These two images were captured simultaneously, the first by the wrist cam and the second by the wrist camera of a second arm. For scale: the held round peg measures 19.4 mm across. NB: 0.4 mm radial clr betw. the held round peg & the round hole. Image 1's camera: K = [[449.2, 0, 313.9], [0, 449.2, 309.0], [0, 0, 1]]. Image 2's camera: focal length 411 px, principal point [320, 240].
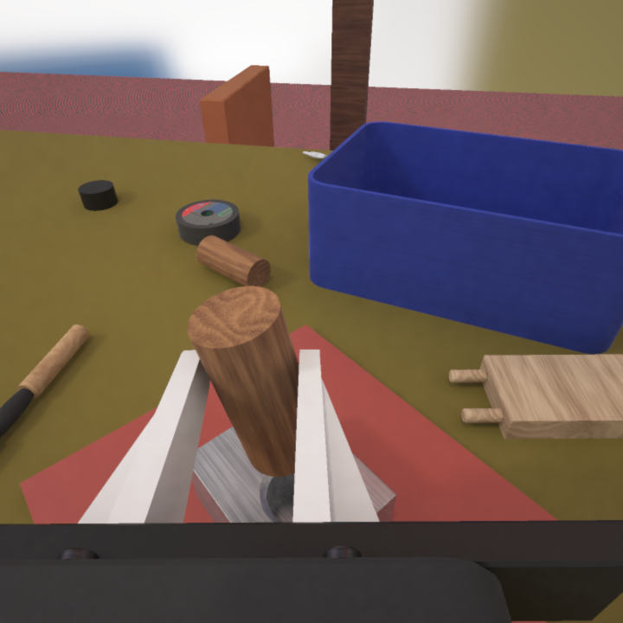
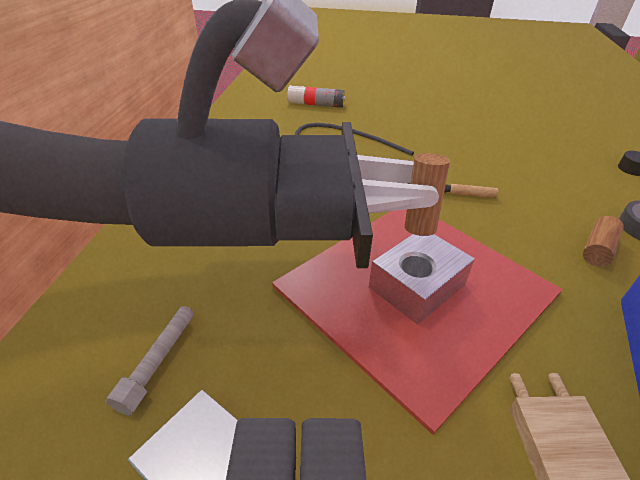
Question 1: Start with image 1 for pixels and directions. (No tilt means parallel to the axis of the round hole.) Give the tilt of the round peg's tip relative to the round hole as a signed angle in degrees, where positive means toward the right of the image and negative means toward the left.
+10°
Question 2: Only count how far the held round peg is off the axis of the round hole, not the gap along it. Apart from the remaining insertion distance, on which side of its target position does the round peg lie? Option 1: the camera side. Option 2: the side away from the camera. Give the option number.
1
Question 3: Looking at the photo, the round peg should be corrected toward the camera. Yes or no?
No
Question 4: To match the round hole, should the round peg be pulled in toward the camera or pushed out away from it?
Pushed out
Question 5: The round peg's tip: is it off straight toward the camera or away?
Toward, by 2°.
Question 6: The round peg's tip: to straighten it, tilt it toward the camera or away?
Away, by 2°.
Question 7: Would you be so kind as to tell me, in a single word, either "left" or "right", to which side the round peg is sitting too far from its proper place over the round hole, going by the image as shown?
left
